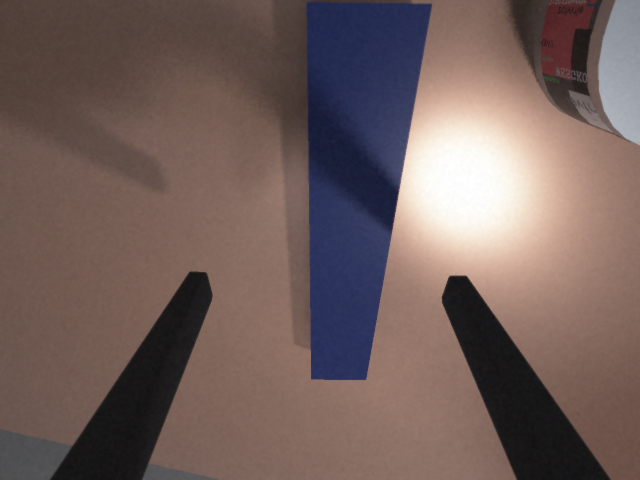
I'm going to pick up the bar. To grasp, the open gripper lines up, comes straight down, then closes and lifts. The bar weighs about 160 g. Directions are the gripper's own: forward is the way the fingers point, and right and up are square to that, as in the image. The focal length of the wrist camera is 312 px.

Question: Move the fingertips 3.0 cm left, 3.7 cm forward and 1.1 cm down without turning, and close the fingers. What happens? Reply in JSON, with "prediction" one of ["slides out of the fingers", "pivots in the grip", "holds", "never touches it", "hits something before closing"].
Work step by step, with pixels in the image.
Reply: Open fingertips: [176, 248] and [358, 250]
Their height above the table: 1.2 cm
Way in: a finger hits the bar at [368, 272].
Answer: {"prediction": "hits something before closing"}
